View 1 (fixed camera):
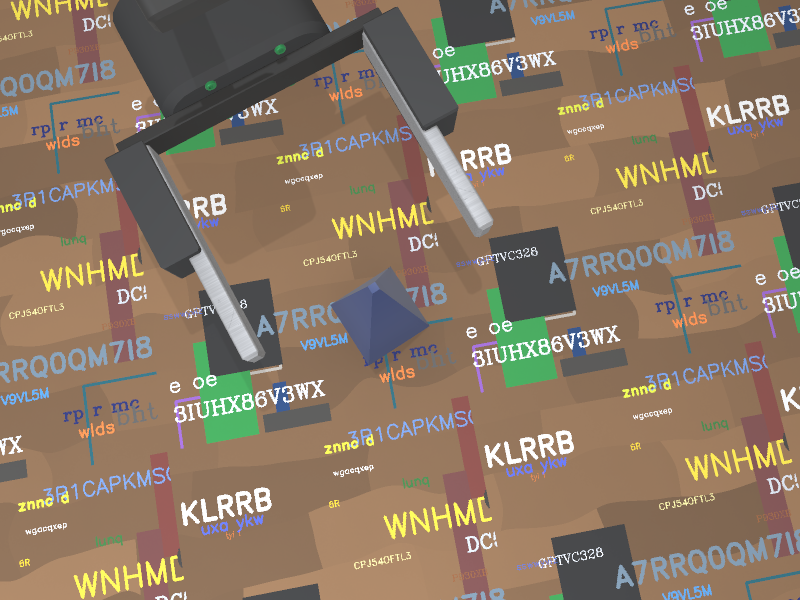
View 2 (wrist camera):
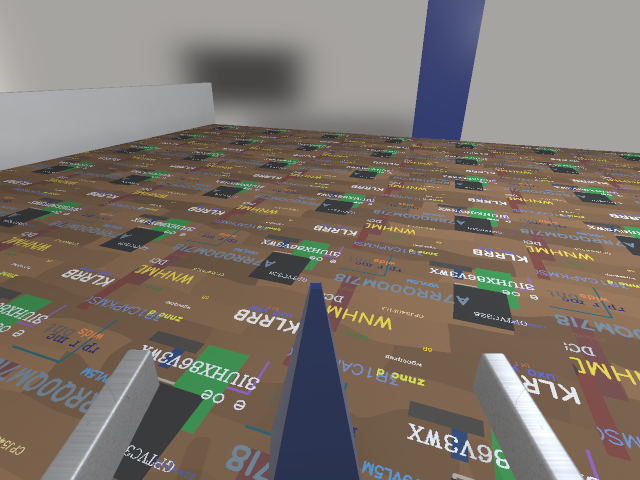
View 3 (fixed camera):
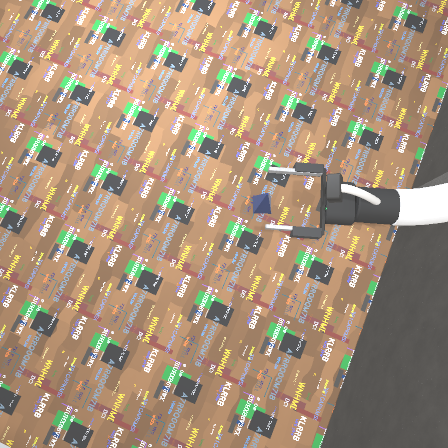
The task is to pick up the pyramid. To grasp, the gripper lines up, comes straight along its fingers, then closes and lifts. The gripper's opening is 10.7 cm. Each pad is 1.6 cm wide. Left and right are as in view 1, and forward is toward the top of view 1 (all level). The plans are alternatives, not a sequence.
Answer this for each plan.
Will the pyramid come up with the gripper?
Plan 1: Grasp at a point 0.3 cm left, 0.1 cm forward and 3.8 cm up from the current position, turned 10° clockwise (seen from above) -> No
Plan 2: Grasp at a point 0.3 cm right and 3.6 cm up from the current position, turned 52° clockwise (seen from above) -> No
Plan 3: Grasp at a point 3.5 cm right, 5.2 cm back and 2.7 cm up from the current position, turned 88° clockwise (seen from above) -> No
